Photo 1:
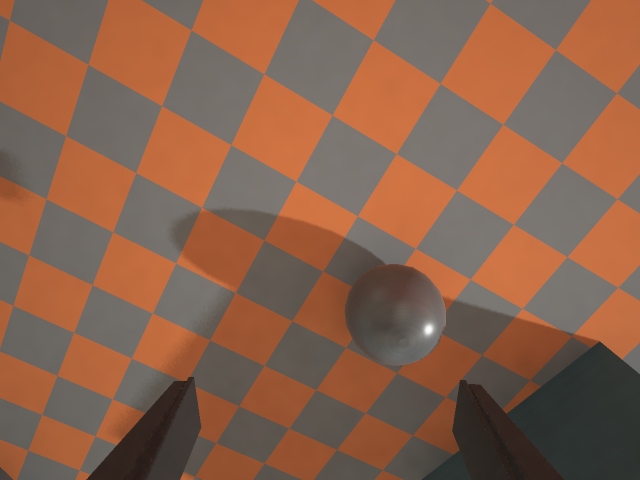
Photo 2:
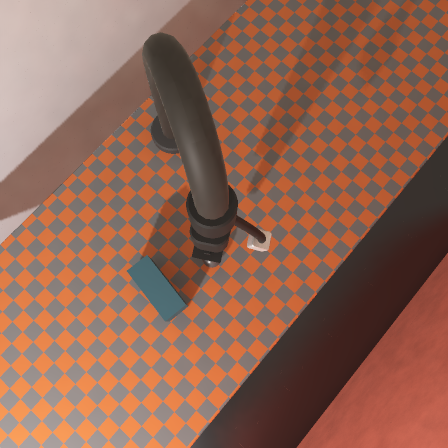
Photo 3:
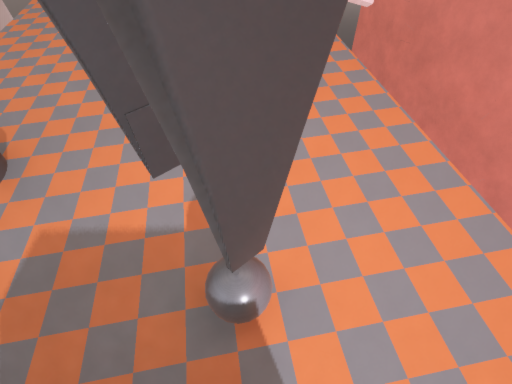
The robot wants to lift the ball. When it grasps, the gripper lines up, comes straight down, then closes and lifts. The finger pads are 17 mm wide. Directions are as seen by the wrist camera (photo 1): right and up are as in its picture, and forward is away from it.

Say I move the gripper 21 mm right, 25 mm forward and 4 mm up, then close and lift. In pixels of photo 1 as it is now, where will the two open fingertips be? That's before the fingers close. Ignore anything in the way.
[288, 355] and [491, 357]

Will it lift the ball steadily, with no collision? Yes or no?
No
